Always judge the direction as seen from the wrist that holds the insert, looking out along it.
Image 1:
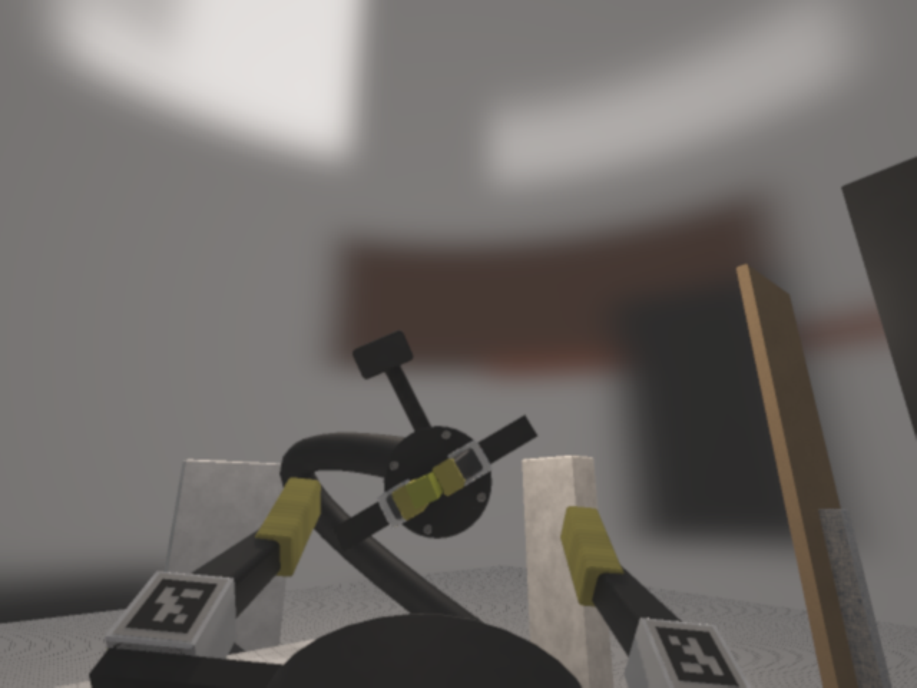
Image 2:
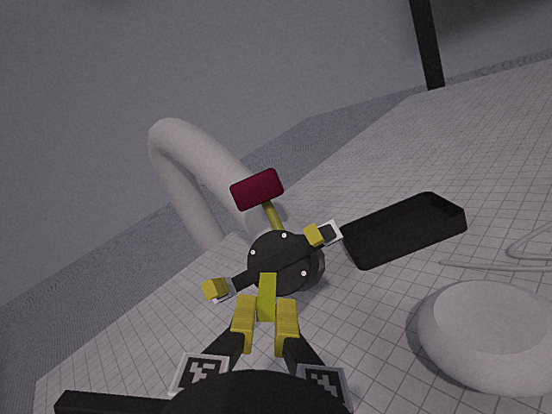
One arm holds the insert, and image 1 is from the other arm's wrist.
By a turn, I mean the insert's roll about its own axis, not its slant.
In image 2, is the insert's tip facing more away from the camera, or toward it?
away
